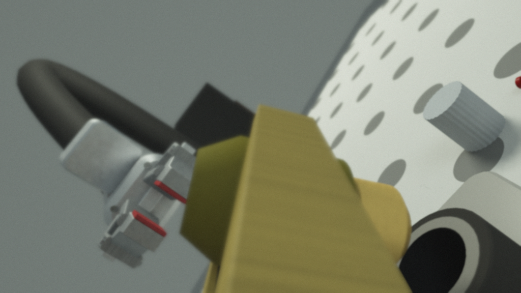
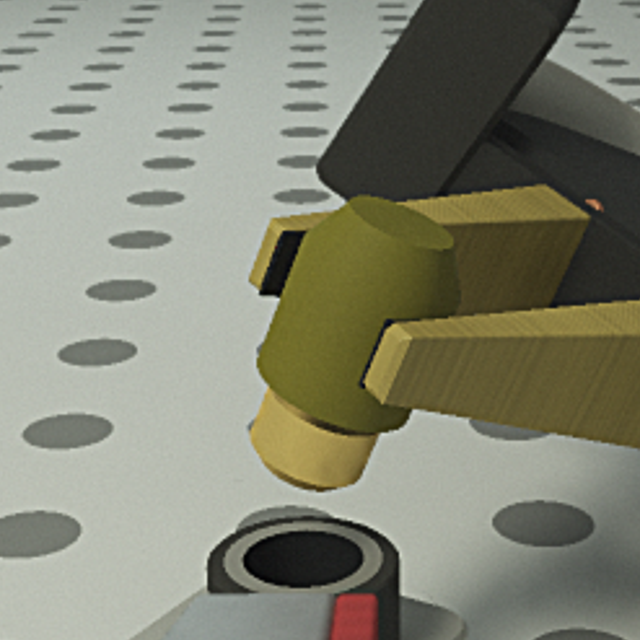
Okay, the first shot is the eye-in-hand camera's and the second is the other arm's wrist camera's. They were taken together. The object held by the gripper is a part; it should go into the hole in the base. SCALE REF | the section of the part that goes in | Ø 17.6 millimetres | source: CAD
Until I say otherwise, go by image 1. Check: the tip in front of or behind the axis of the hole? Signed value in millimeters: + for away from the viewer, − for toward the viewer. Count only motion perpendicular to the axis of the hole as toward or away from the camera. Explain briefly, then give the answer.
Image 1: tip at (392, 231), hole at (428, 264)
Image 2: tip at (300, 467), hole at (303, 558)
Let g be the gap along the axis, d the offset away from image 1's camera, and s the offset downward in image 1
s ≈ -1.4 mm
In image 1 it looks 8.5 mm out along the axis: 0.8 g + 0.6 d + 0.01 s = 8.5
In image 2 it looks 13.4 mm out along the axis: 0.88 g - 0.44 d - 0.17 s = 13.4
Solving: g = 13.2 mm, d = -3.5 mm
Answer: -3.5
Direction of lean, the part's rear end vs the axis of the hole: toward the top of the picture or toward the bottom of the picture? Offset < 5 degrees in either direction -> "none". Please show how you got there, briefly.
Tip at (392, 231)
30 mm back along its center line: (246, 202)
If it were straight, that would be at (269, 145)
The difference has a component of 59.3 px toward the bottom of the picture
At about 5.37 px/mm, that's 59.3 / 5.37 = 11.0 mm
Its rear end leans asin(11.0 / 30) = 22° that way, so its tip points toward the top of the picture
Answer: Down
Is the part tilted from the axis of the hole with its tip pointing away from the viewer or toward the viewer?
Away
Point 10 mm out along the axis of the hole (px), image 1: (392, 239)
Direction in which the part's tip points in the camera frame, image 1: [0.96, 0.22, 0.17]
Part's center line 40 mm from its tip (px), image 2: (400, 225)
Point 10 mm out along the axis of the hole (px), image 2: (301, 498)
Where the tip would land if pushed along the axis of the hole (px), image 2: (302, 546)
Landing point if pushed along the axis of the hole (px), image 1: (442, 265)
